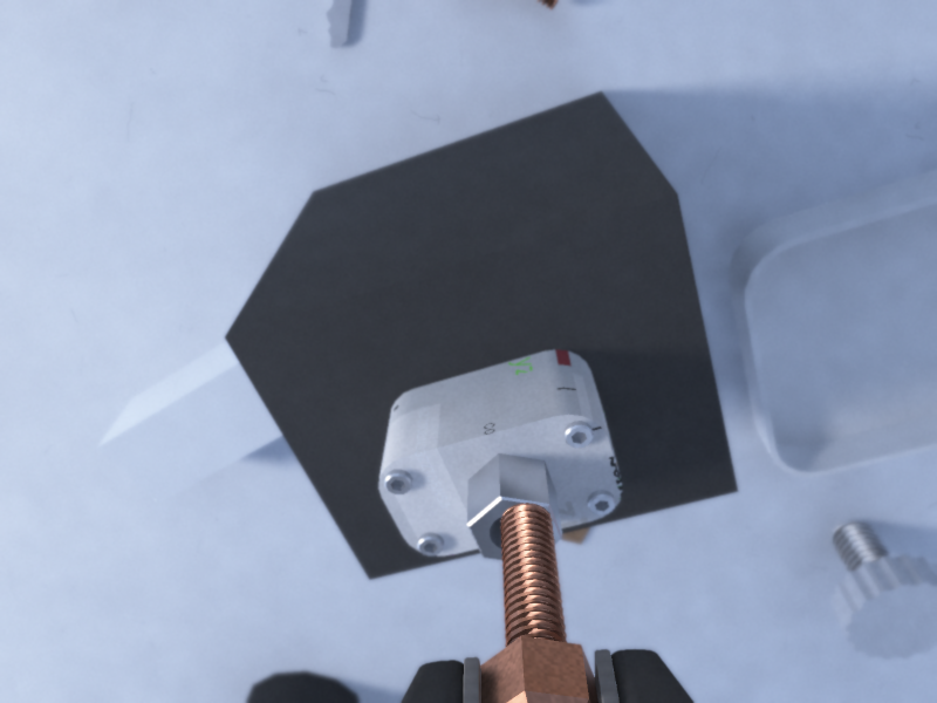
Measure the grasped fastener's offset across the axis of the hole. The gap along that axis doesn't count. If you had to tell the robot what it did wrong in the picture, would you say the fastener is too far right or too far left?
I'd say it's too far right.
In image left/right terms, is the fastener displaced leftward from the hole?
No
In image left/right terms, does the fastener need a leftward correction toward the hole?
Yes
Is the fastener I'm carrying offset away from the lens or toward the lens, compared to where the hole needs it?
It's offset toward the lens.
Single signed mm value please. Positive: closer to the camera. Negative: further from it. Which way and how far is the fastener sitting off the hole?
8.0
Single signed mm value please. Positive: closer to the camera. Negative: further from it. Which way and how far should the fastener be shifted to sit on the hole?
-8.0
